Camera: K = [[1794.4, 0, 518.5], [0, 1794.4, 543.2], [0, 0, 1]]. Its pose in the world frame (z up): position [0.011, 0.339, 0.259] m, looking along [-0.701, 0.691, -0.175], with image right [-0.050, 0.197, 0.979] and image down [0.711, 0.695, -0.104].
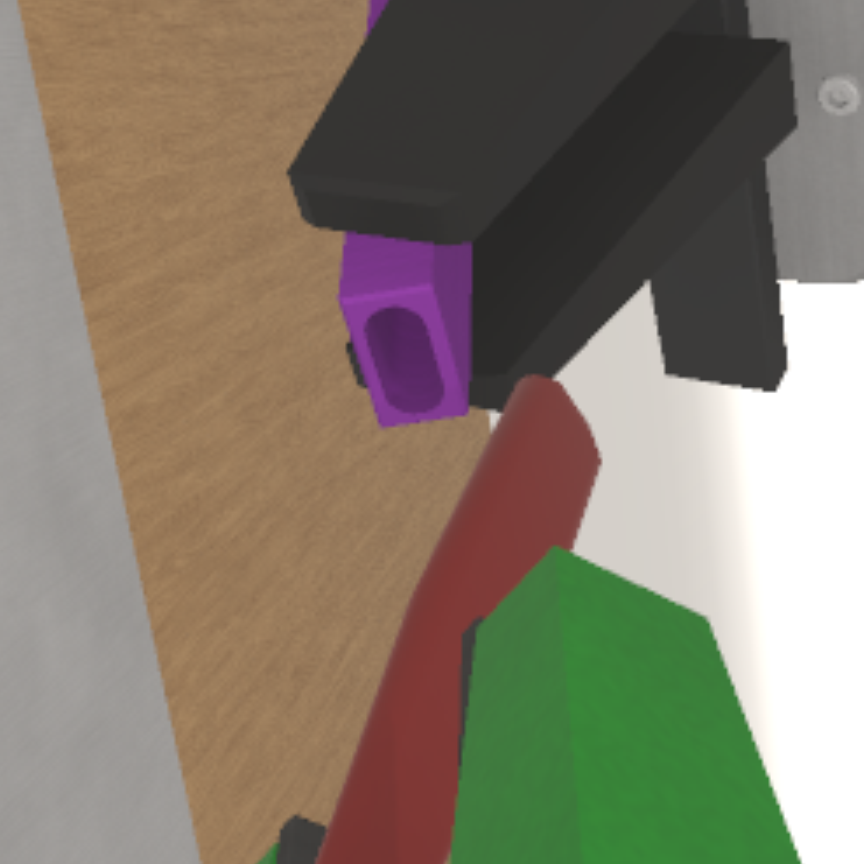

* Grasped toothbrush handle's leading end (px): (564,410)
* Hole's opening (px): (405,361)
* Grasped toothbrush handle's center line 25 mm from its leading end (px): (512,537)
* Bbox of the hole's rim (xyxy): [364, 306, 444, 413]
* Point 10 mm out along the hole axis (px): (400,438)
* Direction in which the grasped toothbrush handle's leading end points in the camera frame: [0.17, -0.43, 0.89]
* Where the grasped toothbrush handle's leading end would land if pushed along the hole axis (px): (562,365)
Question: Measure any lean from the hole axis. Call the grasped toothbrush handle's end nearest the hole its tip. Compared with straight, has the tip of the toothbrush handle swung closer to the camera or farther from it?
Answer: farther
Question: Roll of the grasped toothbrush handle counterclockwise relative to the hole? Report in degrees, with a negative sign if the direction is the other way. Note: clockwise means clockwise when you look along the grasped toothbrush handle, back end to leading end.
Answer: 25
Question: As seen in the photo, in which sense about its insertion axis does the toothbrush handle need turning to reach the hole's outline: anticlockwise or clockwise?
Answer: clockwise
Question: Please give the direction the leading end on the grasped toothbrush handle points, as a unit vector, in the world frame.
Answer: [-0.93, 0.35, 0.06]
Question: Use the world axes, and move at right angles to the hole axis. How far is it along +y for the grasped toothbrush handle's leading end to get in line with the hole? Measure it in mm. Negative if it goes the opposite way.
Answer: -3
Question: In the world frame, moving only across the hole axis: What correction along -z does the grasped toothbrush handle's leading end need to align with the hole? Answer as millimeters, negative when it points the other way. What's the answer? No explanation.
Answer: 13
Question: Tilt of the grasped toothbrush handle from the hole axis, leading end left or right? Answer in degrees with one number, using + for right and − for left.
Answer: 11
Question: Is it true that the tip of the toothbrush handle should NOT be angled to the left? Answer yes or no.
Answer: no
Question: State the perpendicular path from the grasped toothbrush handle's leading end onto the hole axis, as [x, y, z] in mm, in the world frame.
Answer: [0.8, -3.1, -13.1]
